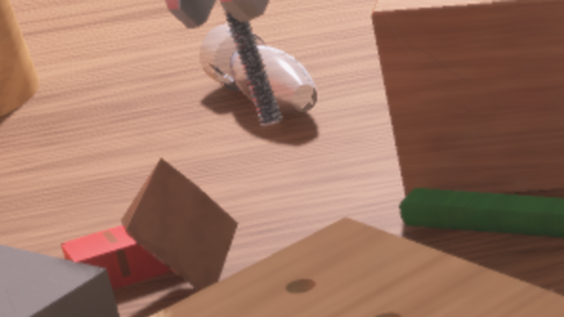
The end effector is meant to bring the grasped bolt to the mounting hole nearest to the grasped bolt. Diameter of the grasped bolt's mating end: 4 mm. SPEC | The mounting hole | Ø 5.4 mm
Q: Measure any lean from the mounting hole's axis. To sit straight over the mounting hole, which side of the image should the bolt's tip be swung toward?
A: Left

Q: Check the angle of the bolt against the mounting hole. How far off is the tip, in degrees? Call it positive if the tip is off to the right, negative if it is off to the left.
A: +6°

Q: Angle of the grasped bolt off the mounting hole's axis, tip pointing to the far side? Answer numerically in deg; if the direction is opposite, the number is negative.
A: -11

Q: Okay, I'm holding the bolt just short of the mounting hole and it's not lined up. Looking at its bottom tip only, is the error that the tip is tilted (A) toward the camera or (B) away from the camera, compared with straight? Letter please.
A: A

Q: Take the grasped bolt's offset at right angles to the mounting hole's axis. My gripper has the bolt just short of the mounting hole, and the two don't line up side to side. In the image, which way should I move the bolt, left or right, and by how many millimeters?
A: Left, 1.4 mm

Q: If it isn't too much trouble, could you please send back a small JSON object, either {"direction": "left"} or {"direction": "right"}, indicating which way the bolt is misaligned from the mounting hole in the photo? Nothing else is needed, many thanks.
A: {"direction": "right"}

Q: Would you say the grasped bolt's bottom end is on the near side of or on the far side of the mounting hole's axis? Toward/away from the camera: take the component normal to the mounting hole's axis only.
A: far side

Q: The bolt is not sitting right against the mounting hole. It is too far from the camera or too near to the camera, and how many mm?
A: Too far from the camera, by 6.4 mm.

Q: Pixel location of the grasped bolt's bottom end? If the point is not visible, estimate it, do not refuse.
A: [272, 122]

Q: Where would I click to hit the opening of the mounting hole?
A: [300, 286]

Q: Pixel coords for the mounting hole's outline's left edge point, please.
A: [285, 289]

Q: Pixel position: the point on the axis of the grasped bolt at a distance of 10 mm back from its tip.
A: [253, 66]

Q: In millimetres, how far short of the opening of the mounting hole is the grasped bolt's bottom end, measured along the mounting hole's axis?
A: 28.7 mm

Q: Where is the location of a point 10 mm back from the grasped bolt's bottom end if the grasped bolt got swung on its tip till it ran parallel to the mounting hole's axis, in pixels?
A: [260, 68]

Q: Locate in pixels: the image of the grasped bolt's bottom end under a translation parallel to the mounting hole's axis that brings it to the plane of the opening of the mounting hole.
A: [304, 268]
